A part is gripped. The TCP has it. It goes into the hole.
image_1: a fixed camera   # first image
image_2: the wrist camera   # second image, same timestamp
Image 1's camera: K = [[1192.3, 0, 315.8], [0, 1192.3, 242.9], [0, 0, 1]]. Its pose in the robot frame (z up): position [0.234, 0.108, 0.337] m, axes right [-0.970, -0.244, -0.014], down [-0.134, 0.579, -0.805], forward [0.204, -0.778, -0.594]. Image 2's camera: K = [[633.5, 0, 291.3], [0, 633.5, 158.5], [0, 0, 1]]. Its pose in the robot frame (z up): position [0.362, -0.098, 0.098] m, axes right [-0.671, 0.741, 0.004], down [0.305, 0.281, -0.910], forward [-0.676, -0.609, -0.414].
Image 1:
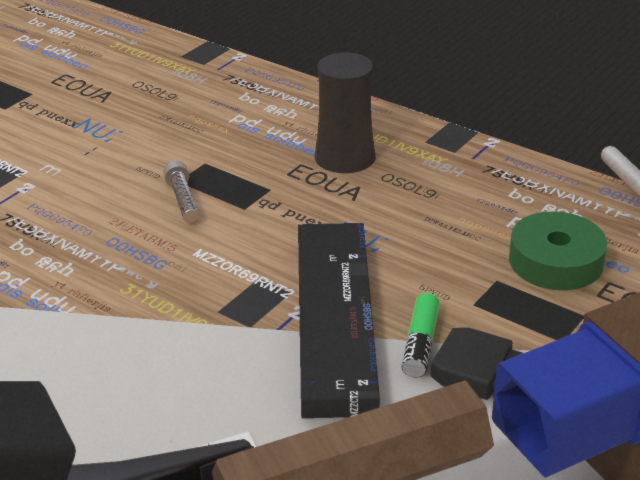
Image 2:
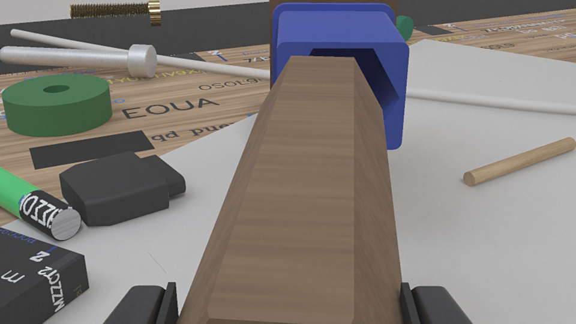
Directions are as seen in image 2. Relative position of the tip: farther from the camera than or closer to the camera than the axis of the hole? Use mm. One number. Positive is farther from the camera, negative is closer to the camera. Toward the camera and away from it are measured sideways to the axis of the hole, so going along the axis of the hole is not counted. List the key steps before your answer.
Image 2: tip at (321, 106), hole at (341, 97)
Image 1: tip at (474, 418), hole at (521, 420)
Let g be the gap along the axis, d the offset away from image 2's camera, and s the offset to the right in image 2
s ≈ -5.1 mm
In image 2 it looks 0.9 mm out along the axis: 0.33 g + 0.94 d + 0.04 s = 0.9
In image 1 it looks 14.3 mm out along the axis: 0.88 g + 0.31 d - 0.36 s = 14.3
Solving: g = 15.7 mm, d = -4.3 mm
=> -4.3
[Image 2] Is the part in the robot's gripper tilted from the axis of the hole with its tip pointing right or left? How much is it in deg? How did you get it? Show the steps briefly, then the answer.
Tip at (321, 106)
50 mm back along its center line: (306, 216)
If it were straight, that would be at (336, 215)
The difference has a component of 29.3 px left
At about 6.4 px/mm, that's 29.3 / 6.4 = 4.6 mm
Its back end leans asin(4.6 / 50) = 5° that way, so its tip points right
=> 5° right
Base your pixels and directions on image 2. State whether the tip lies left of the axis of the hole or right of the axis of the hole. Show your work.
Tip at (321, 106), hole at (341, 97)
Gap along the axis ≈ 15.6 mm
Pushed straight in, it lands at (318, 85)
Its miss has a component of 20.3 px left
Scale that way ≈ 3.99 px/mm
Offset = 20.3 / 3.99 = 5.1 mm
=> Left
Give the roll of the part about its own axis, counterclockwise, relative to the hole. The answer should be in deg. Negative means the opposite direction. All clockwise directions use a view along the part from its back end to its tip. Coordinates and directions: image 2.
0
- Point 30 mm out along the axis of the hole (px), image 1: (447, 451)
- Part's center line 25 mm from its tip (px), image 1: (408, 440)
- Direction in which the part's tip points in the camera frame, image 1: [0.92, -0.25, 0.30]
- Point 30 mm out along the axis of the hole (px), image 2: (352, 144)
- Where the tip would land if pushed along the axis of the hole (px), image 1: (512, 402)
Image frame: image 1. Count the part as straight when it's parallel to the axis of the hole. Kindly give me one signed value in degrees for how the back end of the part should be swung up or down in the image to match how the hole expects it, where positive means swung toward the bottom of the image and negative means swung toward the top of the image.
+4°
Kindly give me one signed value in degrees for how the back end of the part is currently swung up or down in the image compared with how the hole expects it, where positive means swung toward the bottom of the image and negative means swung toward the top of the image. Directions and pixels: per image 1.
-4°
